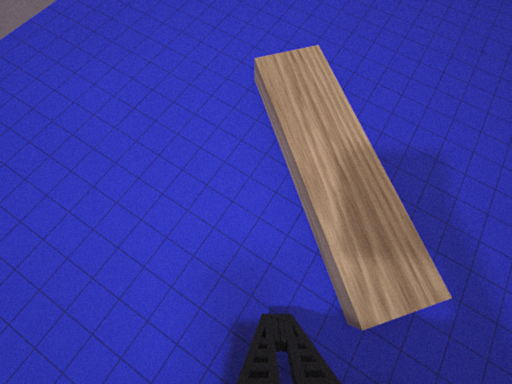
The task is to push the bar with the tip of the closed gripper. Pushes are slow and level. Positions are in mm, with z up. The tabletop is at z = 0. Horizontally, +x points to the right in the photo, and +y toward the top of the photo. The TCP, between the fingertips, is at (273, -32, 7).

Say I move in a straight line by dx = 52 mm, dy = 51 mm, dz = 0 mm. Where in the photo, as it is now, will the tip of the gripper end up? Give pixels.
(384, 197)

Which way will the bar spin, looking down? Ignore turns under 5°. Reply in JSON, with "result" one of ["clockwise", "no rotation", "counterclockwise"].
{"result": "counterclockwise"}
